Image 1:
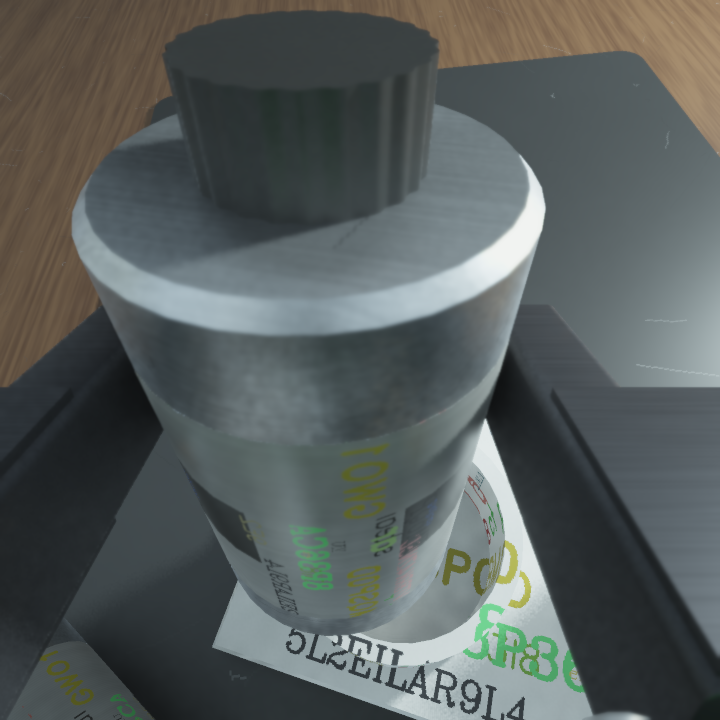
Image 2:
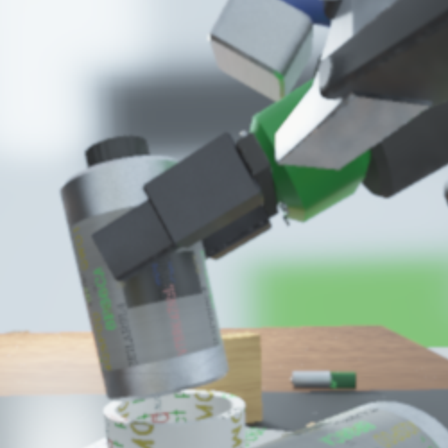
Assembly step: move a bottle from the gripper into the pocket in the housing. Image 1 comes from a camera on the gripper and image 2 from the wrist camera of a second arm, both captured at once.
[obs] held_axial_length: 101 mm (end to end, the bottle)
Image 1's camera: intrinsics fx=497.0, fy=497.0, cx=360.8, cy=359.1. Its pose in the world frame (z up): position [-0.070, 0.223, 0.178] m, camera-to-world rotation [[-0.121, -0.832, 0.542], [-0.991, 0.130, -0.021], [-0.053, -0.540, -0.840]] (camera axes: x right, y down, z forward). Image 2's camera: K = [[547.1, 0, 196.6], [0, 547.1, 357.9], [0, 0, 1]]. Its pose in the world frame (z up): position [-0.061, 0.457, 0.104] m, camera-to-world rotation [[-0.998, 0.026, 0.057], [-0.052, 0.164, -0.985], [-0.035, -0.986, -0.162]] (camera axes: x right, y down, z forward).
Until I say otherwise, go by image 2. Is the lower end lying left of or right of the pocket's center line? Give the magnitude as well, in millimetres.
Left, 2.1 mm

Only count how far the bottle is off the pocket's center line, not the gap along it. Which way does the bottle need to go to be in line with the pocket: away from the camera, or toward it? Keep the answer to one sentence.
It needs to go away from the camera.

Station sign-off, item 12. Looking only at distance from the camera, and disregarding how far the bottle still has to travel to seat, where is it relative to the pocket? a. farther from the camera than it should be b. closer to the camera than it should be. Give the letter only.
b

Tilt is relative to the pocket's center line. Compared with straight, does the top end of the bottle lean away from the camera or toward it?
away

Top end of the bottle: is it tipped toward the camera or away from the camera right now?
away

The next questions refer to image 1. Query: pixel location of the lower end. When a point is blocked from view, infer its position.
(338, 518)

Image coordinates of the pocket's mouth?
(399, 525)

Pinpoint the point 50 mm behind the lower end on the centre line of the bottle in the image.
(328, 385)

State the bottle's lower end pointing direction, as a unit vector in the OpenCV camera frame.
[0.00, 0.69, 0.72]

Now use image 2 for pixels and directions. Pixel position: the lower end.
(168, 387)

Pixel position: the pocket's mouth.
(174, 405)

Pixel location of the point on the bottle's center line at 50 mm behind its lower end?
(143, 270)

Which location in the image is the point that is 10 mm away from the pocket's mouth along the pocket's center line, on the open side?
(173, 384)

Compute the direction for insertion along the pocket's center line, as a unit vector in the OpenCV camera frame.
[0.04, 0.99, 0.16]

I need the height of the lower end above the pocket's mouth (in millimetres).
12.1 mm

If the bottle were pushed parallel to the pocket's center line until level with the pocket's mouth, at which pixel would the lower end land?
(170, 414)

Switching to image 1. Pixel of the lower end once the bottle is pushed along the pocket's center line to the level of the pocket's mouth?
(342, 531)

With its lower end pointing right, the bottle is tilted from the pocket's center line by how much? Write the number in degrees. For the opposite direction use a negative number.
-3

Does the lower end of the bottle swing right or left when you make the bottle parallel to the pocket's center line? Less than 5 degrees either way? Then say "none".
none
